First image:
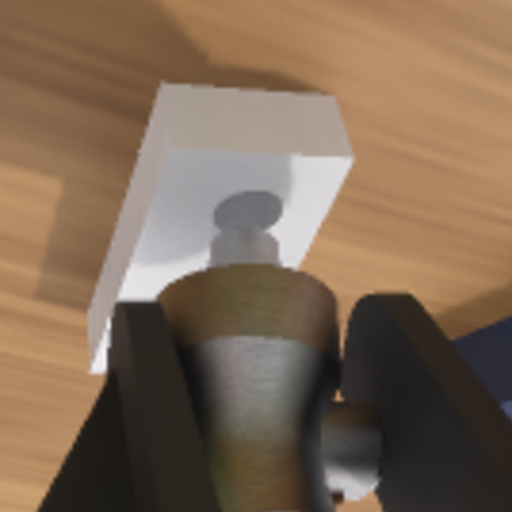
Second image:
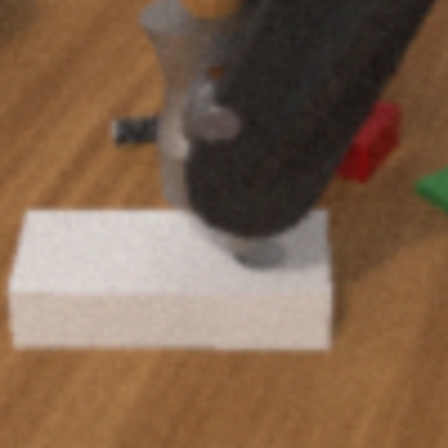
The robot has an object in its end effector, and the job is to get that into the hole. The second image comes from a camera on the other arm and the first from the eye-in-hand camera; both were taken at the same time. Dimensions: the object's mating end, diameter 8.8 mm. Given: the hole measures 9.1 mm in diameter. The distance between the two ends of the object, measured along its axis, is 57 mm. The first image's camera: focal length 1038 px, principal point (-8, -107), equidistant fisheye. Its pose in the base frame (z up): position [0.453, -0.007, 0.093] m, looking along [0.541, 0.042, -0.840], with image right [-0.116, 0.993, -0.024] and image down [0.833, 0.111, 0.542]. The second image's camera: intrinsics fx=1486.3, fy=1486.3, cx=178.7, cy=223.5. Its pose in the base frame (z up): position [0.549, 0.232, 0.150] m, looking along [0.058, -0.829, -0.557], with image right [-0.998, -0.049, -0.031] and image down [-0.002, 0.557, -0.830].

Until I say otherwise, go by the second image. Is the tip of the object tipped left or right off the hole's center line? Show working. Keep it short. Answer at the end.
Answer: Tip at (241, 240)
30 mm back along its center line: (221, 67)
If it were straight, that would be at (239, 76)
The difference has a component of 18.5 px left
At about 6.6 px/mm, that's 18.5 / 6.6 = 2.8 mm
Its tail end leans asin(2.8 / 30) = 5° that way, so its tip points right
So: right

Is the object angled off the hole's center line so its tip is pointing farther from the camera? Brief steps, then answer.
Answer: If it were straight, the object would be seen about 55° from end-on
It's seen about 63° from end-on
Its tail end leans 63 - 55 = 8° farther from the camera, so its tip points closer to the camera
So: no

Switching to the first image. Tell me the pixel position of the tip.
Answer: (244, 245)

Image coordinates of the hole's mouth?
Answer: (248, 213)

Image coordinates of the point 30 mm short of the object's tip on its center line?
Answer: (240, 465)

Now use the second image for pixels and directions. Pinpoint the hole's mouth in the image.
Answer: (260, 254)

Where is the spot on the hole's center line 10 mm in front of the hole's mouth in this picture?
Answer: (260, 203)

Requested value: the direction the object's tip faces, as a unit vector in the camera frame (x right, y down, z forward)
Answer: [0.12, 0.89, 0.45]

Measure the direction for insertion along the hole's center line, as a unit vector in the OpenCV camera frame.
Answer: [0.03, 0.83, 0.56]

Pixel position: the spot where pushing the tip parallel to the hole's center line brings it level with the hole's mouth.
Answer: (241, 254)

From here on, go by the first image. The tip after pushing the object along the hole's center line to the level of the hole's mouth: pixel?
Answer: (241, 228)
